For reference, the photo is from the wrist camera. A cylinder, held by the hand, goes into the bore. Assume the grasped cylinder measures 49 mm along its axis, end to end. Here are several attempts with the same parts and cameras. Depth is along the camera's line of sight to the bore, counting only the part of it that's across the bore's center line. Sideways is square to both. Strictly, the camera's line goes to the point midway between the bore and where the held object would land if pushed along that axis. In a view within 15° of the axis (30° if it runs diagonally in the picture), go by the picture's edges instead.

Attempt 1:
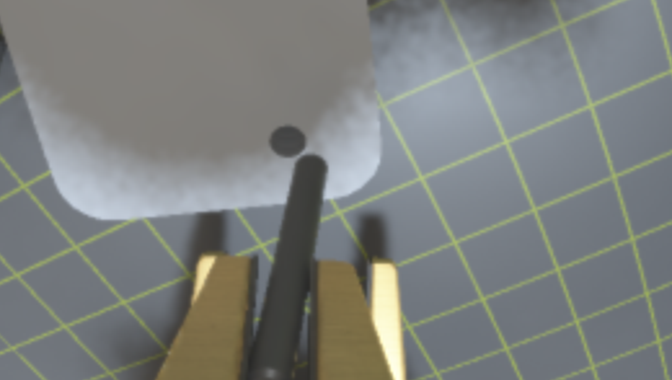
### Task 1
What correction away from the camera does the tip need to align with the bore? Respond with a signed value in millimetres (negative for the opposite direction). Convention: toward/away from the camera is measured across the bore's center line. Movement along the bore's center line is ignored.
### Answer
1

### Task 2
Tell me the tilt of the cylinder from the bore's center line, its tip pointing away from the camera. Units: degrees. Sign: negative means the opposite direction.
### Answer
0

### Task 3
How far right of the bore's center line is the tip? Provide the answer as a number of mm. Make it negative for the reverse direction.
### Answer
4

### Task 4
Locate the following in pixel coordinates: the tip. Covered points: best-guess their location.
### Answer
(311, 165)

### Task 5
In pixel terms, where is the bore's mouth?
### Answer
(287, 141)

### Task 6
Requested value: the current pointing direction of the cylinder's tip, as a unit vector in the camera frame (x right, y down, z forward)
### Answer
[0.17, -0.59, 0.79]

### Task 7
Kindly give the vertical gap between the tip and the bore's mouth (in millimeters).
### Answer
10 mm

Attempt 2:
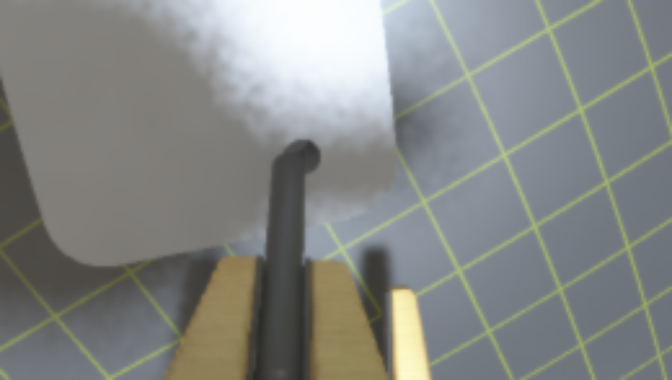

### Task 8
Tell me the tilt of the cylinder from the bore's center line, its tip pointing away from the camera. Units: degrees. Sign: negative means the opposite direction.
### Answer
-7

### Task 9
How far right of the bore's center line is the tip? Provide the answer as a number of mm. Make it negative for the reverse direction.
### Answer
-2

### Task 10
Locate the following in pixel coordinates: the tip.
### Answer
(288, 164)

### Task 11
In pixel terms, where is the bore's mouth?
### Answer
(301, 157)

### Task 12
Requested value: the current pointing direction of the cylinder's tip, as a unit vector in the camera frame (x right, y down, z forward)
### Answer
[0.07, -0.60, 0.80]

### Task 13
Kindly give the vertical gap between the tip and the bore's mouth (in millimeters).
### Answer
2 mm

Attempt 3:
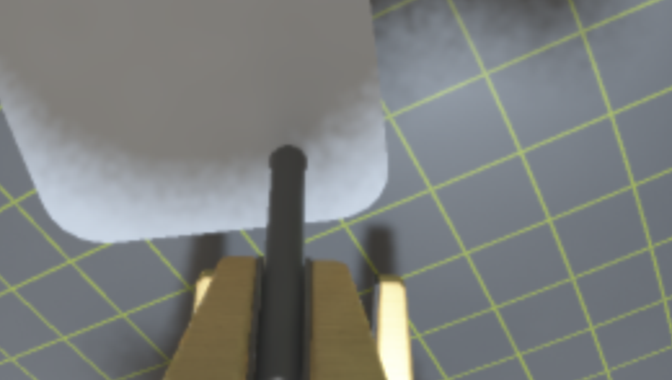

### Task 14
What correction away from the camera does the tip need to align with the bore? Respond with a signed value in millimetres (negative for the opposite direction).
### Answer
1

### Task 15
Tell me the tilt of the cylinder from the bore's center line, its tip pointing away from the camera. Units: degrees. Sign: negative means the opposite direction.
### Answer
0

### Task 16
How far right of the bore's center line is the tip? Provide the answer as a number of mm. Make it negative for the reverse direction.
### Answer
0

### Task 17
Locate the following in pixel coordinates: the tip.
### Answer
(288, 156)

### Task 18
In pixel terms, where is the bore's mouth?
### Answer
(288, 163)

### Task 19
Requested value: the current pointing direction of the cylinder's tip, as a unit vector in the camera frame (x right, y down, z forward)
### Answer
[0.07, -0.64, 0.76]

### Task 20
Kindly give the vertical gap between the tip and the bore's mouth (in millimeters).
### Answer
0 mm

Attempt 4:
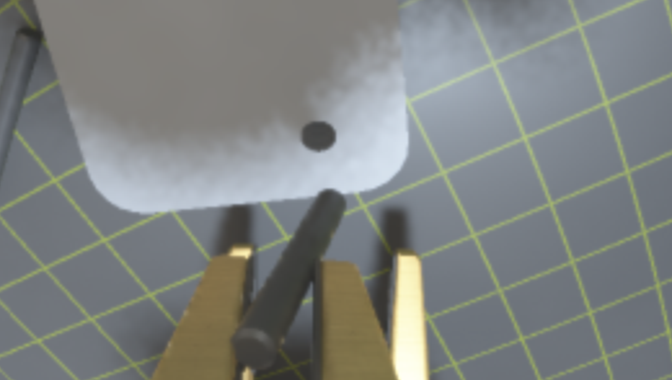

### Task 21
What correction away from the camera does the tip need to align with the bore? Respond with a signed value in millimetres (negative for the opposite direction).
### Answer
-4

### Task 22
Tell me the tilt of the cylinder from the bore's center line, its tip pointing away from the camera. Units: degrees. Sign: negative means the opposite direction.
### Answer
15

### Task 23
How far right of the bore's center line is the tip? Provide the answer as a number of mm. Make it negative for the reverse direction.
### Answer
2

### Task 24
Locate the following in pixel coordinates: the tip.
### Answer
(331, 202)

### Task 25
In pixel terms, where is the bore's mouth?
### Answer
(318, 136)

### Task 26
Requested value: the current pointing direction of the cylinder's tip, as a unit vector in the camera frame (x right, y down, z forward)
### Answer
[0.28, -0.37, 0.89]

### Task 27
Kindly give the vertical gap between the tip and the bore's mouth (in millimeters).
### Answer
16 mm

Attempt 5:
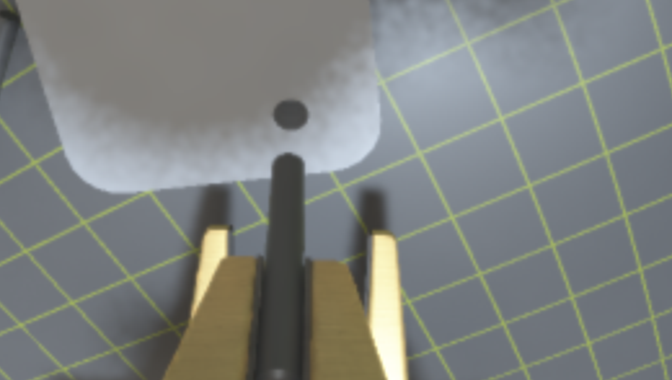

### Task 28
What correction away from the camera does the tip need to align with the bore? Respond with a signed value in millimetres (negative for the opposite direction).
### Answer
0

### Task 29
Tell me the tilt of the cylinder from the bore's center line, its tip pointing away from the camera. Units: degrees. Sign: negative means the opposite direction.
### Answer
0

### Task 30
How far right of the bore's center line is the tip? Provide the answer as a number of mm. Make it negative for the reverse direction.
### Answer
0

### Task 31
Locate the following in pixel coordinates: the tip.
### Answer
(288, 164)

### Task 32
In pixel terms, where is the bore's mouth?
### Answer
(290, 115)

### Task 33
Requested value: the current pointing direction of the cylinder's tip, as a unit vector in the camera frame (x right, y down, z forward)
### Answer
[0.07, -0.60, 0.80]

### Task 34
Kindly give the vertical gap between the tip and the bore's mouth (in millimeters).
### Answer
17 mm

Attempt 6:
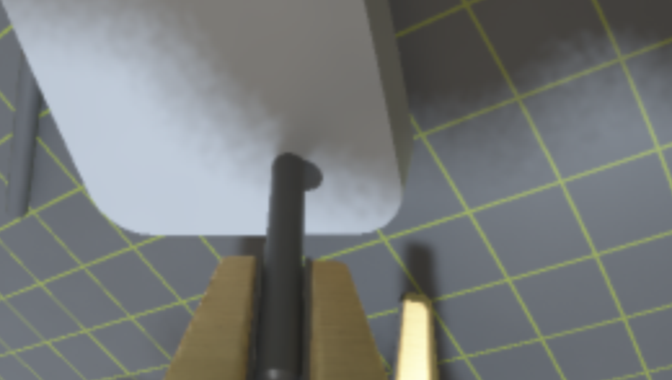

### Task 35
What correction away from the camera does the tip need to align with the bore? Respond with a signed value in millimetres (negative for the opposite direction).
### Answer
2

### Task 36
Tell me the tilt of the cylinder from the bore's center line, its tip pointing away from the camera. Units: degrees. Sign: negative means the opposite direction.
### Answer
9

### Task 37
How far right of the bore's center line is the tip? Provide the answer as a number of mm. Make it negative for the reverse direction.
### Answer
-3

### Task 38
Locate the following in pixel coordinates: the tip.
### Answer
(288, 164)

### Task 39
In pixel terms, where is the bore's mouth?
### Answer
(303, 175)

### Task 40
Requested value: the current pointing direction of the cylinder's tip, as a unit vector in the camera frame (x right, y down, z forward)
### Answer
[0.07, -0.60, 0.80]

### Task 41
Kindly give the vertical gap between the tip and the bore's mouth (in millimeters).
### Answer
2 mm

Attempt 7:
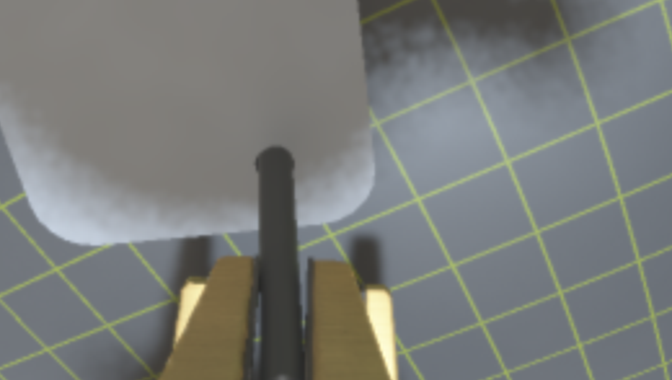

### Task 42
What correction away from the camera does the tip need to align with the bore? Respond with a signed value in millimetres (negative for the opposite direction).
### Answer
2

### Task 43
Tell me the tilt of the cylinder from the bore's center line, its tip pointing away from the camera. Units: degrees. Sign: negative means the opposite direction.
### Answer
-3

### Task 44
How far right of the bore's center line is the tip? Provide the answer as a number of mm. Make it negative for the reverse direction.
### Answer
0

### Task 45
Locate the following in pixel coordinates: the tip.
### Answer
(275, 157)

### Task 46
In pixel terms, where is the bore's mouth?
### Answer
(274, 164)

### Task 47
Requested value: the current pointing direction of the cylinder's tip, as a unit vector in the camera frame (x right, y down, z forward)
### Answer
[0.01, -0.64, 0.77]

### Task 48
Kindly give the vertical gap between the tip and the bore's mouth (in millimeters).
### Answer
0 mm
